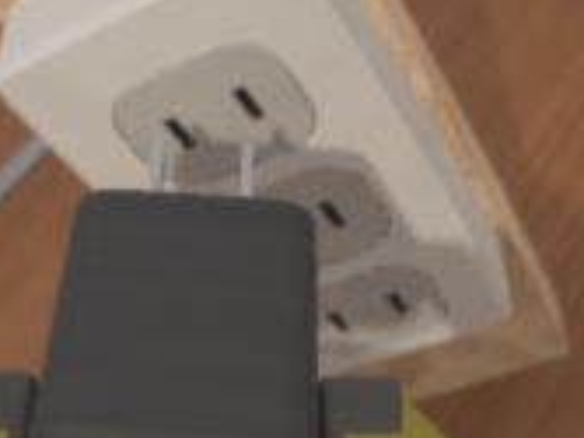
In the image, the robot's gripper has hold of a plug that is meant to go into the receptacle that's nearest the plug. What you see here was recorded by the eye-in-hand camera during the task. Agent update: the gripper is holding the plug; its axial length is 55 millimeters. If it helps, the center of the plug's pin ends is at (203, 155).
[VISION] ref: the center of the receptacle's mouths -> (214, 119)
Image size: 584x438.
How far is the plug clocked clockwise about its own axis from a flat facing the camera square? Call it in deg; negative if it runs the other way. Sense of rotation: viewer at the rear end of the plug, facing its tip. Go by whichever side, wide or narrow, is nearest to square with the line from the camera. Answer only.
-2
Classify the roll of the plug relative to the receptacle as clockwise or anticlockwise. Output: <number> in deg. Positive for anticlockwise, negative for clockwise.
-34
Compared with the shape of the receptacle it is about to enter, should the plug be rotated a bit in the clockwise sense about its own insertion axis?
No
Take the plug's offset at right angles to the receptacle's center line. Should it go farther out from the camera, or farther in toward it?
Farther out from the camera, 3 mm.
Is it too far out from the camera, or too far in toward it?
Too far in toward the camera, 3 mm.
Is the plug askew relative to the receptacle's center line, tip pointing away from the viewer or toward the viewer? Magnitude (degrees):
away, 1 degree
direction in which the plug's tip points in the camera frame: [0.07, -0.76, 0.64]
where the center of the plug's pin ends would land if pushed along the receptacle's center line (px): (206, 102)
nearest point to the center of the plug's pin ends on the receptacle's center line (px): (211, 172)
